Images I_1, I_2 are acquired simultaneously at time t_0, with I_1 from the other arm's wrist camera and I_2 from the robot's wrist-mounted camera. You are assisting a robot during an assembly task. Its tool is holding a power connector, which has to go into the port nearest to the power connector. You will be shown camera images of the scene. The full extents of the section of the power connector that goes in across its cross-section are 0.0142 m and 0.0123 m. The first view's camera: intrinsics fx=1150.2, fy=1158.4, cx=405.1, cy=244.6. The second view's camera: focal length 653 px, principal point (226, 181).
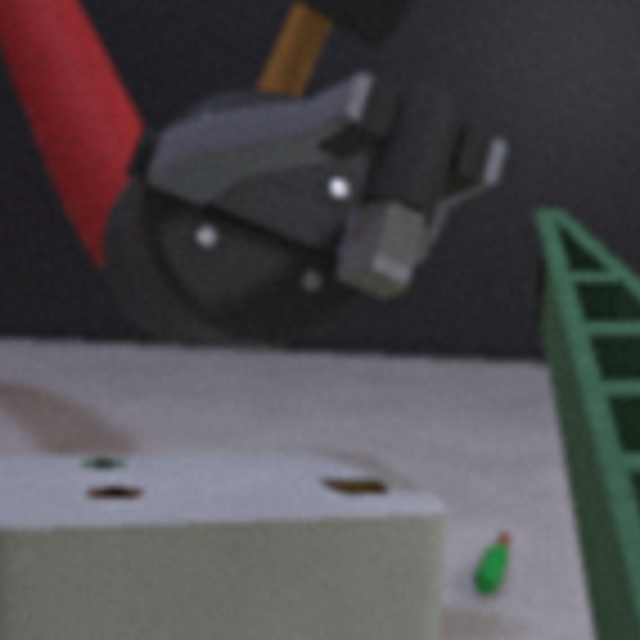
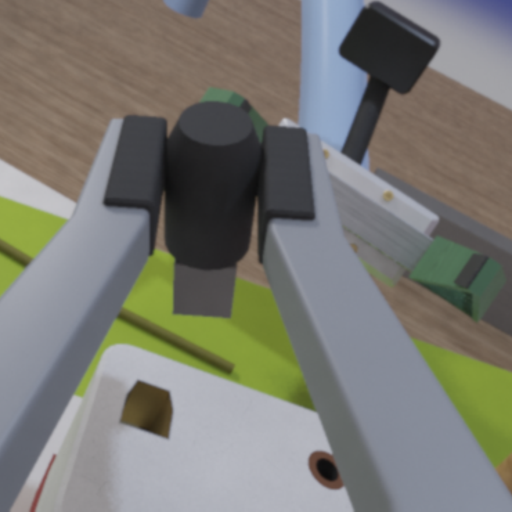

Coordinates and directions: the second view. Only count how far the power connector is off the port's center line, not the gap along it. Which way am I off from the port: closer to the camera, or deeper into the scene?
Closer to the camera.
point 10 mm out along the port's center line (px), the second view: (162, 381)
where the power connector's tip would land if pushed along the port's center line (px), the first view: (363, 483)
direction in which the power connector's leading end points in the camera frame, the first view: [-0.27, 0.92, -0.30]
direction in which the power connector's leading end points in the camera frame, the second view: [-0.07, 0.74, 0.67]

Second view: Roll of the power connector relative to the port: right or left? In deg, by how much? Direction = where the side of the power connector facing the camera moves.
right, 5 deg

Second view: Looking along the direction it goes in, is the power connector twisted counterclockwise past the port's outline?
Yes.

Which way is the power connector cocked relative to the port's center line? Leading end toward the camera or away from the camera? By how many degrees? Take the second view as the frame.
away, 17 deg

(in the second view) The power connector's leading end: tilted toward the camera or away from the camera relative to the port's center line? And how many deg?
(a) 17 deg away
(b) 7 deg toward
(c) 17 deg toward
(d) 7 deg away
a
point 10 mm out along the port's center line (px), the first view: (359, 440)
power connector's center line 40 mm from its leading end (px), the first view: (422, 119)
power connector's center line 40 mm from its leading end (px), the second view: (213, 148)
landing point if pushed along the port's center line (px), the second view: (138, 414)
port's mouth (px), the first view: (357, 487)

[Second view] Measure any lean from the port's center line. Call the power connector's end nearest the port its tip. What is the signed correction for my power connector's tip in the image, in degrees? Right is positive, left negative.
-15°
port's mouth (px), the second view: (149, 407)
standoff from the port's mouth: 43.2 mm
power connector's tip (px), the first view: (374, 283)
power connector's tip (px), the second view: (203, 290)

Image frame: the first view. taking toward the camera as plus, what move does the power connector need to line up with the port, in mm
+3.7 mm

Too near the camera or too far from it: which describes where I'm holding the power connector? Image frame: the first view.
Too far from it.
